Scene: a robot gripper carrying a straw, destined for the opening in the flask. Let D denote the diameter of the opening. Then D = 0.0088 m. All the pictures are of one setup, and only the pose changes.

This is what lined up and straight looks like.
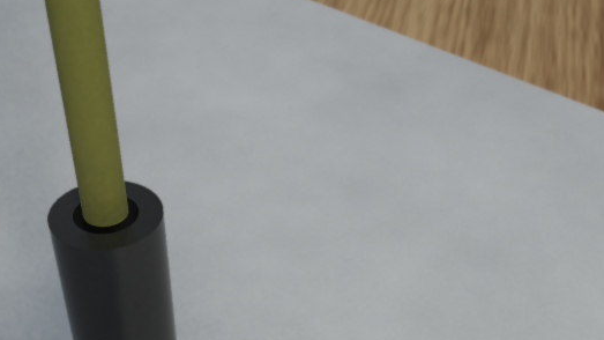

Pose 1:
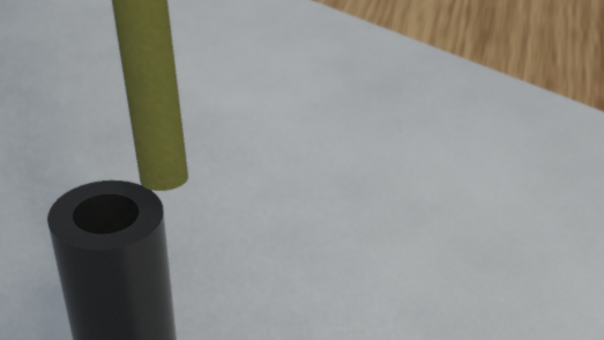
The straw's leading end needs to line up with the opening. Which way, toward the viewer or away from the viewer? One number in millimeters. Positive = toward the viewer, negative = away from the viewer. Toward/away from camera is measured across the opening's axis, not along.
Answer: -5.6

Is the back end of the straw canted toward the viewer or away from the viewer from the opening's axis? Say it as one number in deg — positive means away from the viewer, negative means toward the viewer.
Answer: 5

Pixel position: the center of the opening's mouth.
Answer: (105, 213)

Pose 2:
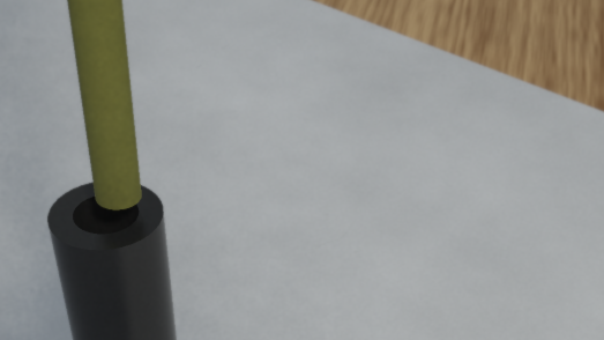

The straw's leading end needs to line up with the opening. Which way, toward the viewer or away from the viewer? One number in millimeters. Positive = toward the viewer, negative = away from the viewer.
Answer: -0.7

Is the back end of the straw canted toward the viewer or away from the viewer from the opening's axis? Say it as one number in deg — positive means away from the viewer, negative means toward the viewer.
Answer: 0

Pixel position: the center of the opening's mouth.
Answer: (105, 213)

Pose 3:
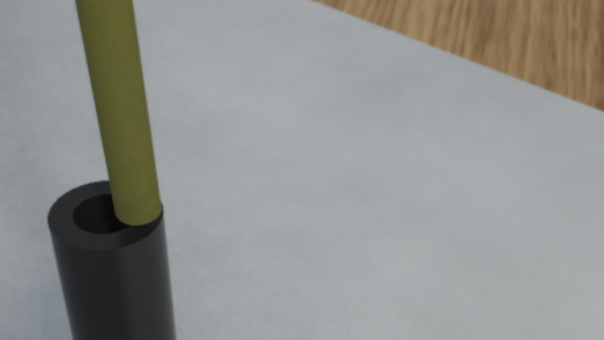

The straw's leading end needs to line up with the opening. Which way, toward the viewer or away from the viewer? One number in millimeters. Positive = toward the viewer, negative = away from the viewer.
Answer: -3.2

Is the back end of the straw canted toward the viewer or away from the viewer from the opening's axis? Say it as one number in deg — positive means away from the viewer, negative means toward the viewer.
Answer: -4

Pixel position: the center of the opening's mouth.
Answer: (105, 213)

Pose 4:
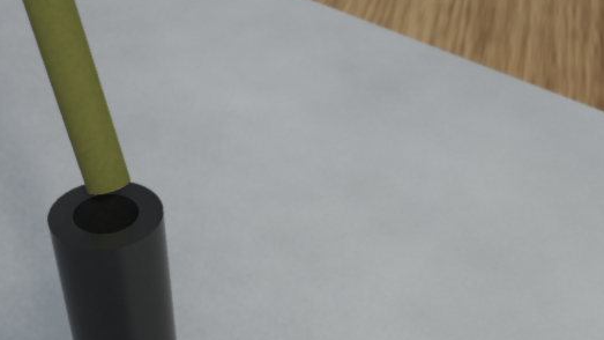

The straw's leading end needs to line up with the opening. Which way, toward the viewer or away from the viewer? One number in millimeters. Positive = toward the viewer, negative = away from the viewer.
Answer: 3.2

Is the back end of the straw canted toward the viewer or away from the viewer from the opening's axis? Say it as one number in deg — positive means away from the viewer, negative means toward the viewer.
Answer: 17

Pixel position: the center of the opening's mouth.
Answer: (105, 213)

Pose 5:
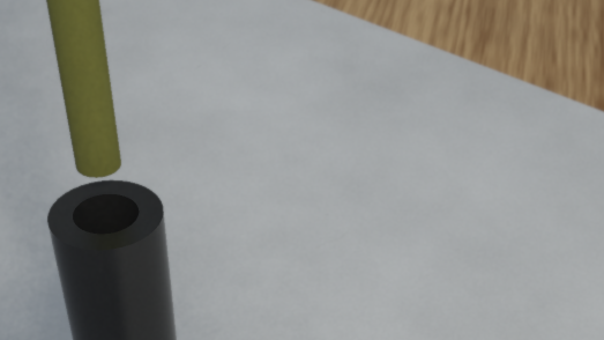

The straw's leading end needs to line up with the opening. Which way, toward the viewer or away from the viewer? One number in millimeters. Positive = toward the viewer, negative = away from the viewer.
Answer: 4.7

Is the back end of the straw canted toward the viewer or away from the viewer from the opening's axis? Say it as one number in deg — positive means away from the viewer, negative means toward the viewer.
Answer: 0

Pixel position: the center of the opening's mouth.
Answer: (105, 213)

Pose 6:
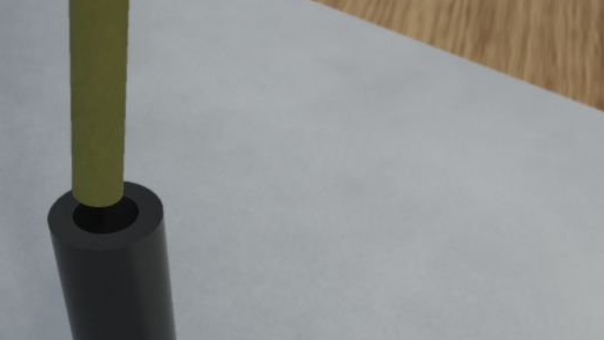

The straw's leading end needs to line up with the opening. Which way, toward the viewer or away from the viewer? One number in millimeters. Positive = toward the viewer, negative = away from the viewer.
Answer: -8.3

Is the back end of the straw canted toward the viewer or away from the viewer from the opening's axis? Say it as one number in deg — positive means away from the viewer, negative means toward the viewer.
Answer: -3

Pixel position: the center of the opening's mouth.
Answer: (105, 213)

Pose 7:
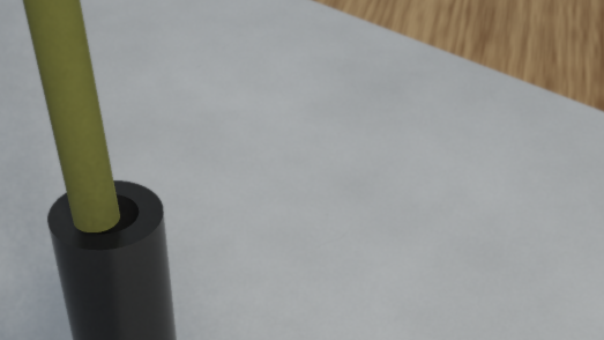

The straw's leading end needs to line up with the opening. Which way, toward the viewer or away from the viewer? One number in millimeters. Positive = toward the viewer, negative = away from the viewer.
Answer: -3.0

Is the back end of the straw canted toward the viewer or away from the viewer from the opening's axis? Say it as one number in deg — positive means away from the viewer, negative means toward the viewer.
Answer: 2

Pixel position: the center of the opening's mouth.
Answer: (105, 213)
